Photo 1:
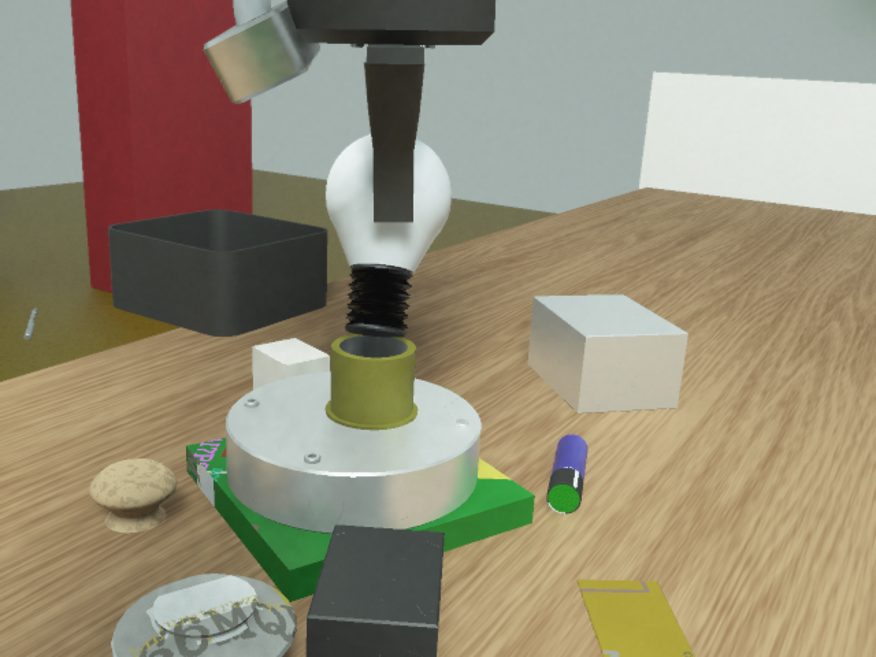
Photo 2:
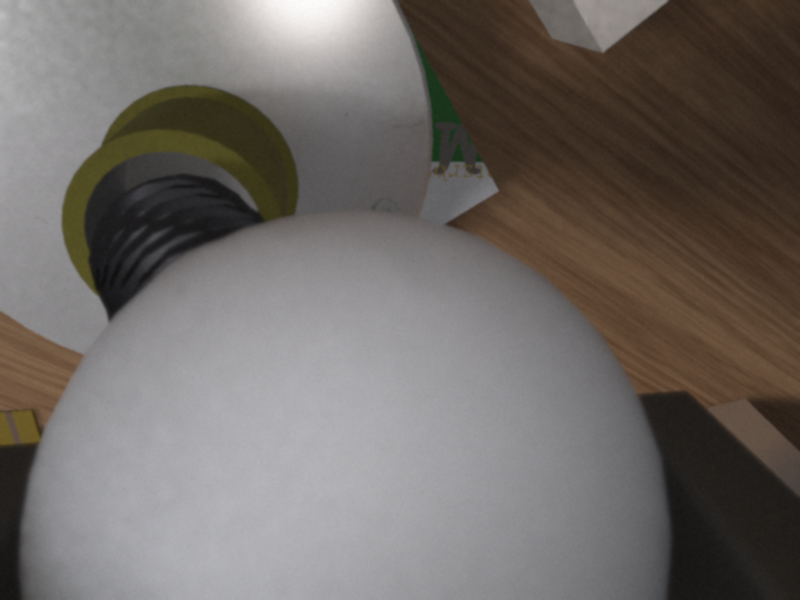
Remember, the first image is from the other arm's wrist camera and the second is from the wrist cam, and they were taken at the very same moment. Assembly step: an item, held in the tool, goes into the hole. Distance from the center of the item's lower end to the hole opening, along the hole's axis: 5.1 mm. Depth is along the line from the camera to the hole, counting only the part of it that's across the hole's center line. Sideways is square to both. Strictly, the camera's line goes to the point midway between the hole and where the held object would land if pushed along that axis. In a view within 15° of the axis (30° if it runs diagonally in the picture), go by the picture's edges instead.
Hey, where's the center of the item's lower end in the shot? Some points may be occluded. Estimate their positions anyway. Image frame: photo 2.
(177,252)

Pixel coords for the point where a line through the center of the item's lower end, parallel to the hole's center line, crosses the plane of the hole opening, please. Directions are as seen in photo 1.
(375,345)

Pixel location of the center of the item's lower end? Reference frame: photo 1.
(375,333)

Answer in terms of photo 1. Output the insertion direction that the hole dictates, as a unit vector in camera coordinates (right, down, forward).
[-0.05, 0.95, 0.30]

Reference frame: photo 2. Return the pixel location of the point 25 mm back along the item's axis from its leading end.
(233,330)

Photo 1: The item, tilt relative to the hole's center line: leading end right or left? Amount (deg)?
3.6° left

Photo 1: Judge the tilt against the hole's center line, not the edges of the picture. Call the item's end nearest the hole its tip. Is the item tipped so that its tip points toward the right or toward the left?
Its tip points toward the left.

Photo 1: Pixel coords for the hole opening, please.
(373,346)

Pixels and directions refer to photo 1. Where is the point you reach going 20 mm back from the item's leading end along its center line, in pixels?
(380,284)

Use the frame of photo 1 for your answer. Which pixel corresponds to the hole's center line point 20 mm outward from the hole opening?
(375,298)

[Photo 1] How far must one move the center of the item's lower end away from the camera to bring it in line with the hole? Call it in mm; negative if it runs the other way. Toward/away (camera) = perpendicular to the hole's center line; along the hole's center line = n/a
-1.0

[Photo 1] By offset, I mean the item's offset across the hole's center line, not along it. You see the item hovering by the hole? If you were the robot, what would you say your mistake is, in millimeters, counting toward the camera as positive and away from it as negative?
-1.0 mm

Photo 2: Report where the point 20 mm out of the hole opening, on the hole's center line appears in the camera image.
(149,293)

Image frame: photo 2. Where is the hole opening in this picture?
(176,237)

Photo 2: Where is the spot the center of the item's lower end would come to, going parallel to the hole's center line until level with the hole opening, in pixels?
(183,240)

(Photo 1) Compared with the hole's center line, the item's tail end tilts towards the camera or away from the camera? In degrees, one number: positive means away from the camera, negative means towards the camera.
+24.4

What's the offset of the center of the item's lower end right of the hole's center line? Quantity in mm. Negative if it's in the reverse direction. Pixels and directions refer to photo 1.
+0.6

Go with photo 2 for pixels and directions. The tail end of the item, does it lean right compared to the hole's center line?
yes

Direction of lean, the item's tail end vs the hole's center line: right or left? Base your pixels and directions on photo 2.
right
